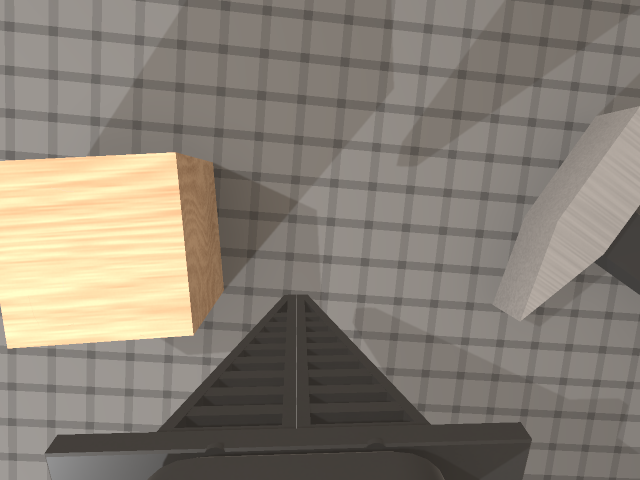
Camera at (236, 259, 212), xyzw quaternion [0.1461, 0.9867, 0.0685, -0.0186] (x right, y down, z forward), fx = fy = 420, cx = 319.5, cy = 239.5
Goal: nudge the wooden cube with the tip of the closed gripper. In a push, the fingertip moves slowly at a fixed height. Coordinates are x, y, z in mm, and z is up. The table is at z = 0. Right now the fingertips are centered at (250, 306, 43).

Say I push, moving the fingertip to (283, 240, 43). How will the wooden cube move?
It slides, and turns counterclockwise by about 25° (seen from above).
